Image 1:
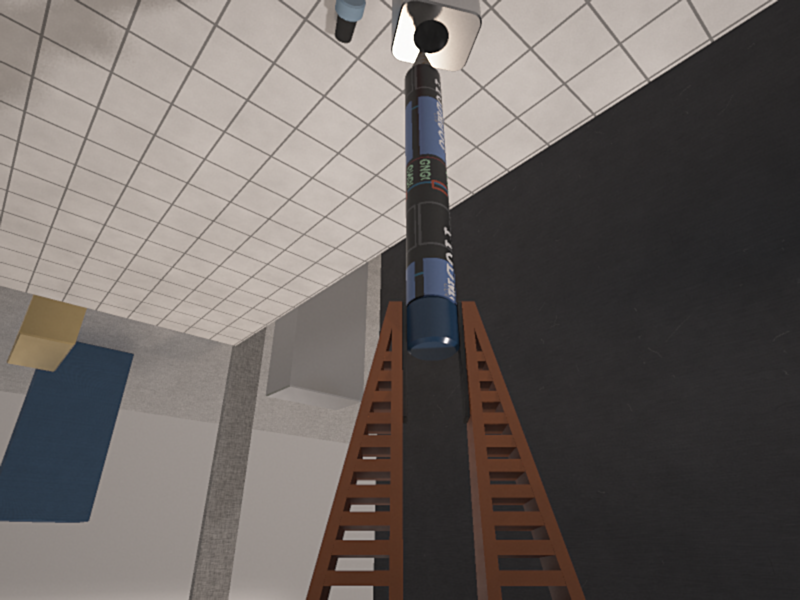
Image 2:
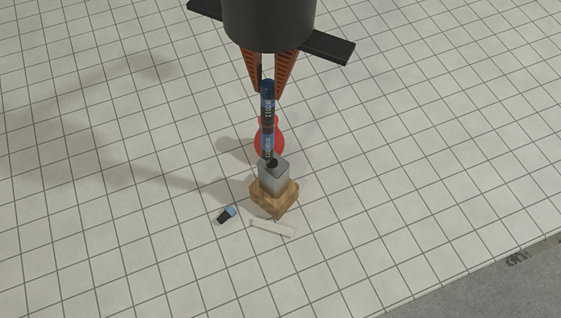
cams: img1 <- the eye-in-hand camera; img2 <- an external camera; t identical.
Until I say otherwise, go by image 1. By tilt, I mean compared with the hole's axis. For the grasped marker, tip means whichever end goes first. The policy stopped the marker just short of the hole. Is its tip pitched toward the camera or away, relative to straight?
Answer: Its tip is pitched away from the camera.

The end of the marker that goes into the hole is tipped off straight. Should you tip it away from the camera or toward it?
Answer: toward
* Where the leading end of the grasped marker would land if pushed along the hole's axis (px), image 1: (421, 48)
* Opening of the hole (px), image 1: (430, 37)
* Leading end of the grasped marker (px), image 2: (267, 164)

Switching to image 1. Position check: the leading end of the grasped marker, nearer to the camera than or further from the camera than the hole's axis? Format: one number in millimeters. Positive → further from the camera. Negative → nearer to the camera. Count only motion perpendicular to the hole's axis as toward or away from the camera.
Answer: 4.5

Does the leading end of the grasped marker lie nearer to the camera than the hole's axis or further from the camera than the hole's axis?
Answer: Further
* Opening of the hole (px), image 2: (271, 162)

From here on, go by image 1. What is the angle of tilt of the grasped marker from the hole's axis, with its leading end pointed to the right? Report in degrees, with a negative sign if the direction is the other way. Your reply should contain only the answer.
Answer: 0
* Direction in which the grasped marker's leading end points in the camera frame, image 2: [-0.03, 0.52, 0.85]
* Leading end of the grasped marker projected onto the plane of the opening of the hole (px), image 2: (267, 164)
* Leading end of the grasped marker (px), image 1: (421, 49)
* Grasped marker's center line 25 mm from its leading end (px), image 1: (422, 87)
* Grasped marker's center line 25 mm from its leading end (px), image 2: (267, 153)
